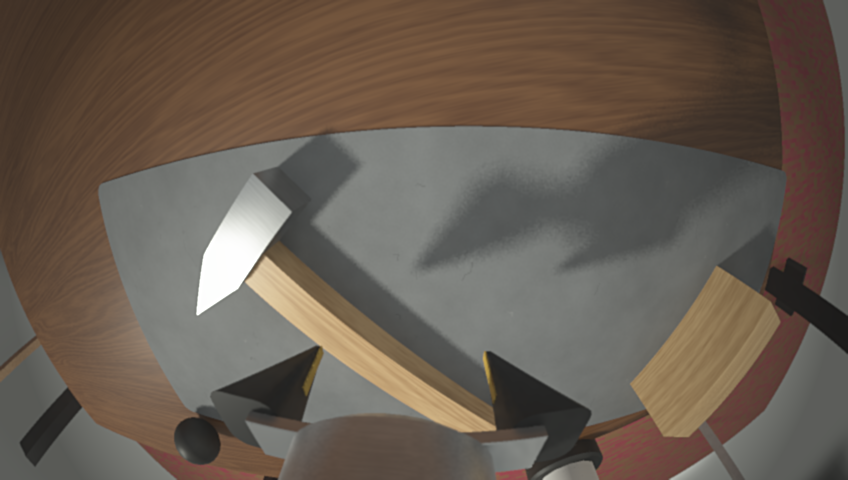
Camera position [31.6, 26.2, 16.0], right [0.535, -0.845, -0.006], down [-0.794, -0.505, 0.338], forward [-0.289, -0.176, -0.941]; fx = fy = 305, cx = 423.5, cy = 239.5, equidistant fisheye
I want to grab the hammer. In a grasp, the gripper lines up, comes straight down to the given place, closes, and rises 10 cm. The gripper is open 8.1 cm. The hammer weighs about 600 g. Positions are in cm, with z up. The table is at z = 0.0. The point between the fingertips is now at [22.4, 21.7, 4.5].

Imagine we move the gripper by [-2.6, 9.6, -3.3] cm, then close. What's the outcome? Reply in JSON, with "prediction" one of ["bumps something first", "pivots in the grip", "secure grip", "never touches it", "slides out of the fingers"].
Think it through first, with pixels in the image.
Open fingertips: [203, 265] and [310, 271]
Their height above the table: 1.2 cm
Way in: clear.
The fingers overlap it by 1.7 cm from their tips.
They meet a corner or a slope.
That's too steep for friction to hold.
Answer: {"prediction": "slides out of the fingers"}
